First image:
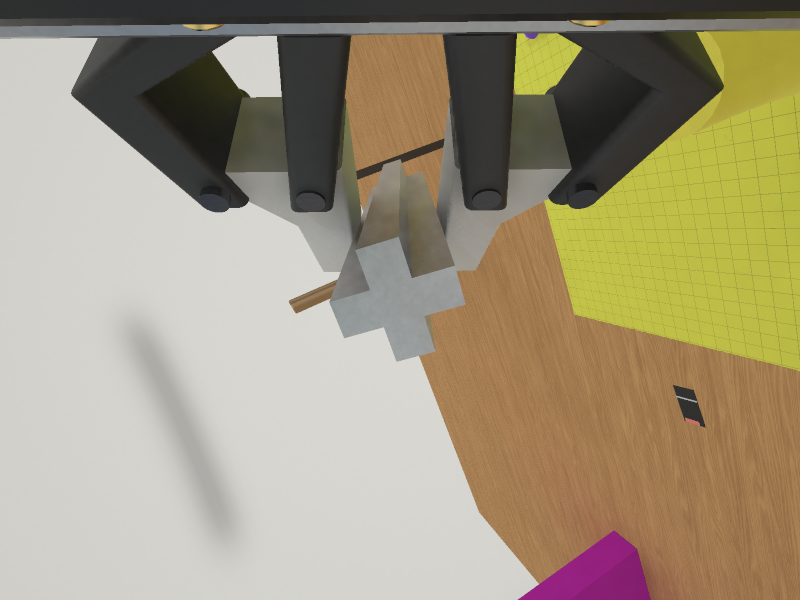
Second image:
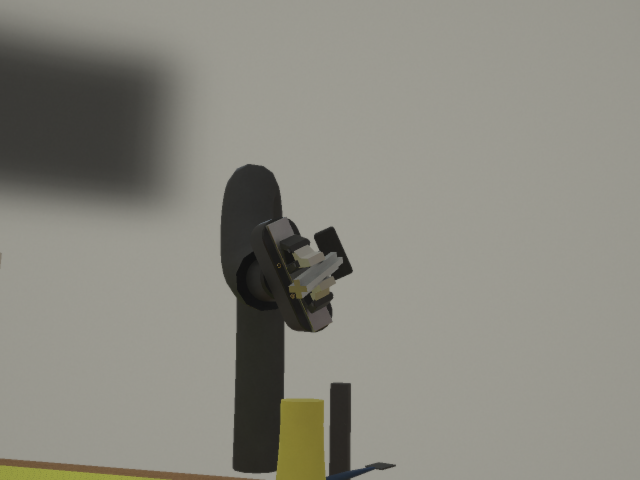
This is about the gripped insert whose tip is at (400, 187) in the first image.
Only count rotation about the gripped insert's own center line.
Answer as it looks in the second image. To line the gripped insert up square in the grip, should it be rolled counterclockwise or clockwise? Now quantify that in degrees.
counterclockwise, 17 degrees

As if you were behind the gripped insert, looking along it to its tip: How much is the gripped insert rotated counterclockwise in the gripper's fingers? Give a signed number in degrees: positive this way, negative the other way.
17
